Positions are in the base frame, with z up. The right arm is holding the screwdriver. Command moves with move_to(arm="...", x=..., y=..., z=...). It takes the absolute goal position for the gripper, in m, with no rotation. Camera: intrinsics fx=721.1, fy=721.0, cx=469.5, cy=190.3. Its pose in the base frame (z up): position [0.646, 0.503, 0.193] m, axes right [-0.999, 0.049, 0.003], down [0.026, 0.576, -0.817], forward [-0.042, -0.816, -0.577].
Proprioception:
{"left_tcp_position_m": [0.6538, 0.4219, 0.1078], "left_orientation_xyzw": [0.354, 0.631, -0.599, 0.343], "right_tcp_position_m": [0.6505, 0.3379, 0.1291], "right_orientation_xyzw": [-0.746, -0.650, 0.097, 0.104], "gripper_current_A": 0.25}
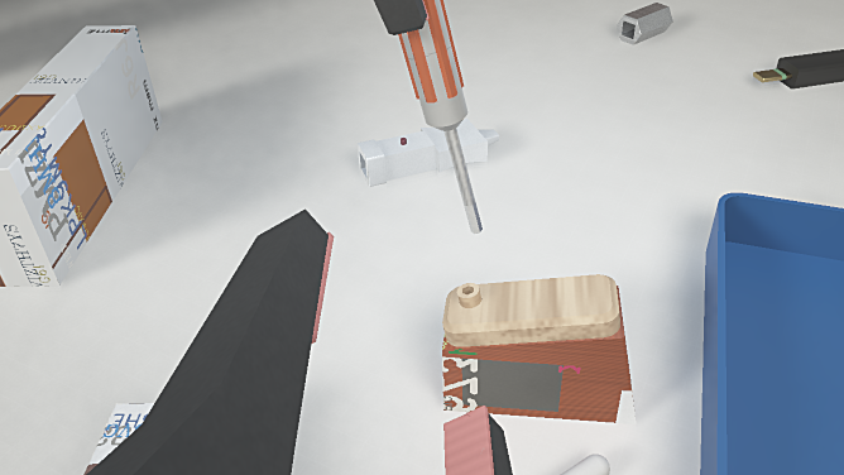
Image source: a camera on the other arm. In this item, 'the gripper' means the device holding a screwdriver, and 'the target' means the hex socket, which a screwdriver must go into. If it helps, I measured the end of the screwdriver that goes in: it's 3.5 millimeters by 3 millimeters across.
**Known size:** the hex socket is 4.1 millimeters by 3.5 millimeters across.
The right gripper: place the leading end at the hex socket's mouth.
move_to(arm="right", x=0.6530, y=0.3373, z=0.1056)
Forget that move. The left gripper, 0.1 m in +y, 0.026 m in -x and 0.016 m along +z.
move_to(arm="left", x=0.6278, y=0.5219, z=0.1238)
